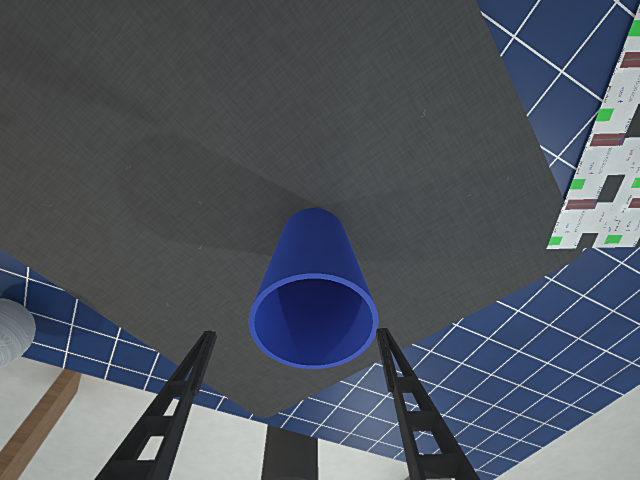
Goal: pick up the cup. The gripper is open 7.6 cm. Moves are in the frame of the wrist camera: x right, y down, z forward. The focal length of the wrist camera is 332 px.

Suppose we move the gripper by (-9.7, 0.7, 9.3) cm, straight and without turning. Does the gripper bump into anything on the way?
Yes
